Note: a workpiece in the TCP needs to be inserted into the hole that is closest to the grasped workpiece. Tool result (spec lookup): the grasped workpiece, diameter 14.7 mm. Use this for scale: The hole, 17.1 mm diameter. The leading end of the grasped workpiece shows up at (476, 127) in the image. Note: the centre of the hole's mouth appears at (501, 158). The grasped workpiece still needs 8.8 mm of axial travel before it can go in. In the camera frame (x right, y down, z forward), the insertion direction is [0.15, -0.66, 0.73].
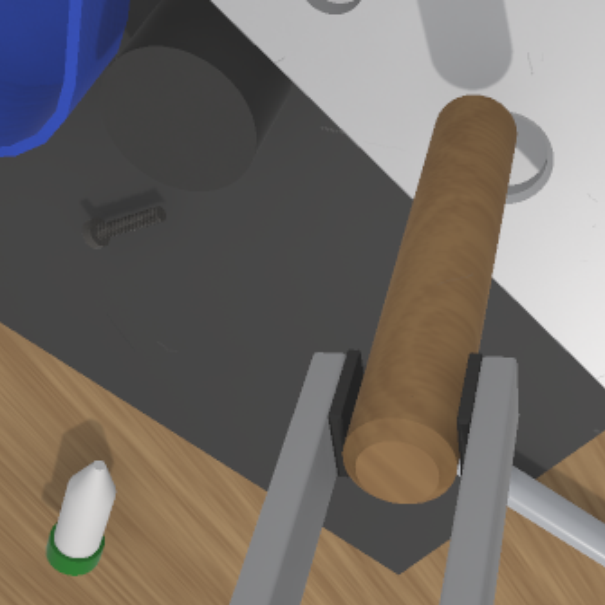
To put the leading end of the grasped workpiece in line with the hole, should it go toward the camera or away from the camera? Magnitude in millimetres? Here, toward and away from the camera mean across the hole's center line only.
away, 10 mm
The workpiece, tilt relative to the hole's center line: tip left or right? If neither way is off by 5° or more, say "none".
none
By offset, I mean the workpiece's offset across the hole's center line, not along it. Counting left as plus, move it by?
-6 mm
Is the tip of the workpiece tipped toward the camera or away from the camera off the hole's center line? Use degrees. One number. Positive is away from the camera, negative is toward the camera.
0
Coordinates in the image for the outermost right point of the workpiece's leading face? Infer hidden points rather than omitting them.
(506, 134)
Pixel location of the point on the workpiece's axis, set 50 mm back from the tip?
(439, 288)
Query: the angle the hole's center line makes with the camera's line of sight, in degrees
29°
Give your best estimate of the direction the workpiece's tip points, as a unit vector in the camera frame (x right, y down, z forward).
[0.15, -0.66, 0.73]
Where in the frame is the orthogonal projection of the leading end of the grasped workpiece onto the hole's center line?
(496, 182)
